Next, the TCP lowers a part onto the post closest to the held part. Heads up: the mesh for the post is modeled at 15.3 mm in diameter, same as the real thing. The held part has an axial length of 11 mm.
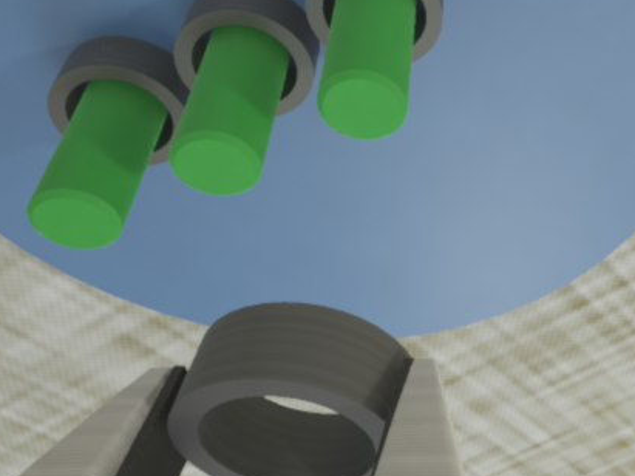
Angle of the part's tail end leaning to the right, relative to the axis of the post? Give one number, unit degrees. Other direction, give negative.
-7
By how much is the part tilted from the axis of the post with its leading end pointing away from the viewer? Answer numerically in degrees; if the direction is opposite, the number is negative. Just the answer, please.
-3
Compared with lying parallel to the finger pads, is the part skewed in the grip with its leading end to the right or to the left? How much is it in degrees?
0 degrees
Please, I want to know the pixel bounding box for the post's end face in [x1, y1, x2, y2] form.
[323, 79, 400, 138]
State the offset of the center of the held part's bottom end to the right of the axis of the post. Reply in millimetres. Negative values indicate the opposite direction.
-2
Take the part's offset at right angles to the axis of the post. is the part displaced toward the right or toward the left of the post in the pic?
toward the left
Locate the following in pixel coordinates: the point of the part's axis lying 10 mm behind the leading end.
(291, 437)
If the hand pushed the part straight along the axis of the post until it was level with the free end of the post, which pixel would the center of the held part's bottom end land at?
(355, 89)
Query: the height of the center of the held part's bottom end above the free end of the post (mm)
60
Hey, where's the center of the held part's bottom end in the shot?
(313, 368)
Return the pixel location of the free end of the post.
(362, 109)
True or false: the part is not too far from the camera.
True
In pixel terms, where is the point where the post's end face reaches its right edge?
(400, 116)
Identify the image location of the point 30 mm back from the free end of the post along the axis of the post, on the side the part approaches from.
(346, 227)
